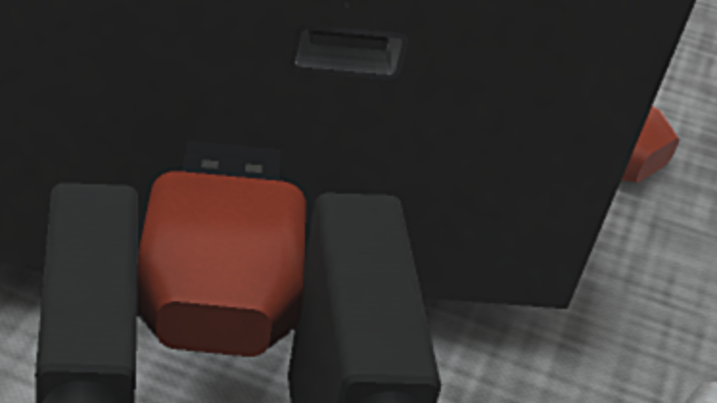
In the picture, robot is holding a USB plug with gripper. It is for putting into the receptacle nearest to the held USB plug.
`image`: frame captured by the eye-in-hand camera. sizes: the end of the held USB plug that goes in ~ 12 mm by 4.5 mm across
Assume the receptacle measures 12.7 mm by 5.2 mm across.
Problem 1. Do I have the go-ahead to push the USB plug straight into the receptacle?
Not yet. Swing the USB plug's tail end 4° right and 8° away from the camera, pivoting on its leading end. Twist it 3° clockwise, as seen from its tail end. Shift the USB plug 15.9 mm right and 6.7 mm toward the camera. Then push it straight in.
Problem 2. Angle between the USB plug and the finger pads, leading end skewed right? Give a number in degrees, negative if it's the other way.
6
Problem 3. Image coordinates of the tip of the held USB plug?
(232, 160)
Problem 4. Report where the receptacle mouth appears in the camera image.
(348, 52)
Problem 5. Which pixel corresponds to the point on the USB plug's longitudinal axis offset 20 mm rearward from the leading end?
(223, 244)
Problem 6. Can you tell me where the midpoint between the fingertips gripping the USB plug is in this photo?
(216, 287)
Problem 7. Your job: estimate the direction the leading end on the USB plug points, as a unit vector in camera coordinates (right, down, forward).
[0.11, -0.60, 0.80]
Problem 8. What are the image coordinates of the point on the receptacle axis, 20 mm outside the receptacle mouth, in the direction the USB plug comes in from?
(366, 144)
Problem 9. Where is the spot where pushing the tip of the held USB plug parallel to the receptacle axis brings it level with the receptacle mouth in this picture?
(229, 116)
